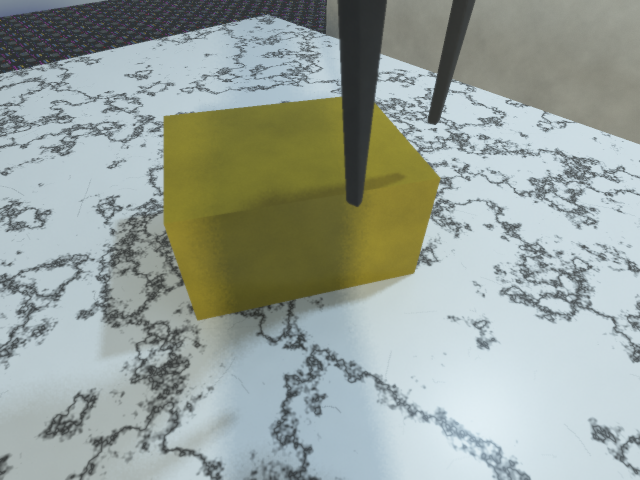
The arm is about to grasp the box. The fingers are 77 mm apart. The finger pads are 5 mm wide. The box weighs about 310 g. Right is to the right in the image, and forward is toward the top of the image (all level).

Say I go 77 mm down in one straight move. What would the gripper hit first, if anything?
The box
